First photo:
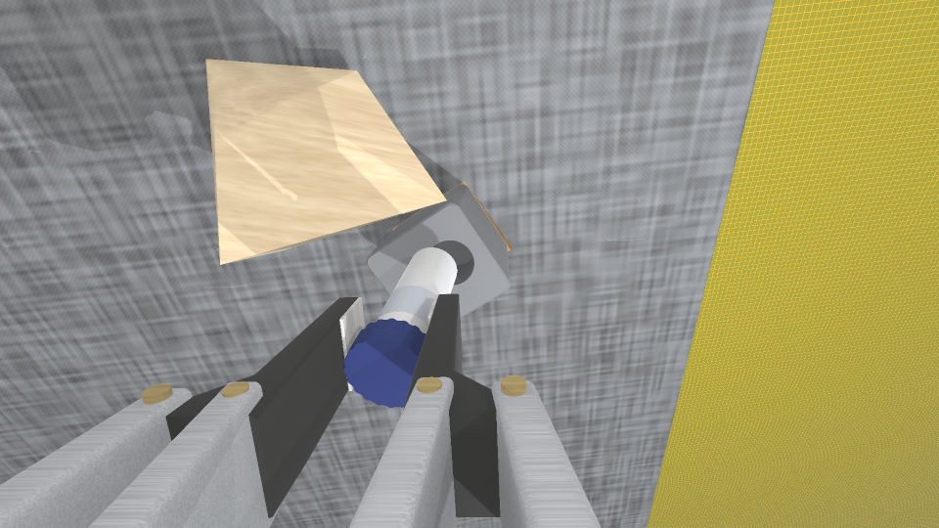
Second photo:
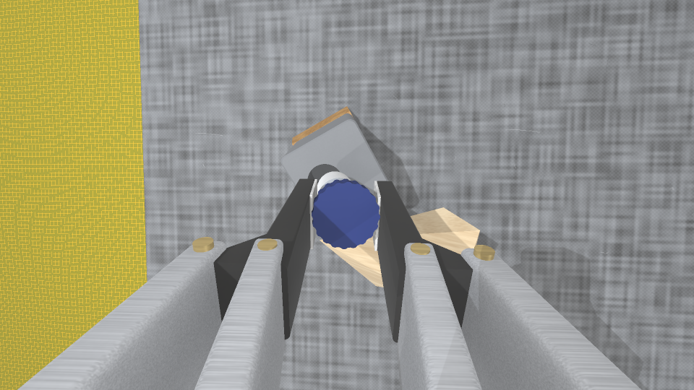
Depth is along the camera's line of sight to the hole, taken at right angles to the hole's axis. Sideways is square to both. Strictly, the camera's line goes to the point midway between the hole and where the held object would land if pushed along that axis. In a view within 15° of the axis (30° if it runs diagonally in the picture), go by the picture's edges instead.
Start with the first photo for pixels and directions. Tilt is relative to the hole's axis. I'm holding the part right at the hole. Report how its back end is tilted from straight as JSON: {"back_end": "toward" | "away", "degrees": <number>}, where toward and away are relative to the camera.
{"back_end": "away", "degrees": 9}
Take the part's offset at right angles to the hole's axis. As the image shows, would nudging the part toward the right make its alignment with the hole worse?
No
